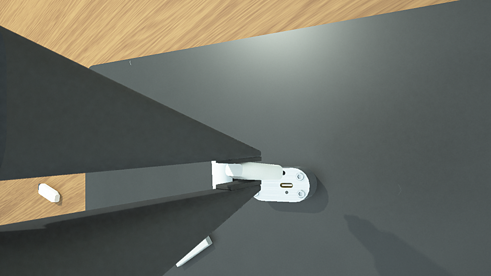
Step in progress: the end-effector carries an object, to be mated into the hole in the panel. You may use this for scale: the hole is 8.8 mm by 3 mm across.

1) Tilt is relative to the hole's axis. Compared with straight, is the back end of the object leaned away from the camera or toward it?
Toward the camera
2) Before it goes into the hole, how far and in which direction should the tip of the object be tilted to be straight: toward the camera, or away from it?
2° toward the camera
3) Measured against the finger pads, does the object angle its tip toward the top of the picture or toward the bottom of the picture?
down
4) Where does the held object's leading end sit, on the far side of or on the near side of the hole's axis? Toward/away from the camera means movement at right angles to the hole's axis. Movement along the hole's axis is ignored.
near side
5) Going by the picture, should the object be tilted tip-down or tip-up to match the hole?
tip-up
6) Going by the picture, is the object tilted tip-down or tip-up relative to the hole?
tip-down
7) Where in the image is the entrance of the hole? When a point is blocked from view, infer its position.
(286, 185)
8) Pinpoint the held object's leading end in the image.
(278, 172)
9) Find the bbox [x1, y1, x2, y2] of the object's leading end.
[271, 170, 285, 175]
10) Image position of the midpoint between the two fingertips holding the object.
(254, 170)
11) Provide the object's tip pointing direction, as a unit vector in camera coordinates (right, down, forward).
[0.54, 0.11, 0.83]
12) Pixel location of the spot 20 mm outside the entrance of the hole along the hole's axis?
(270, 189)
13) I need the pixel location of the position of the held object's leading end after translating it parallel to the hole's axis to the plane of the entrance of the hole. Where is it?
(301, 168)
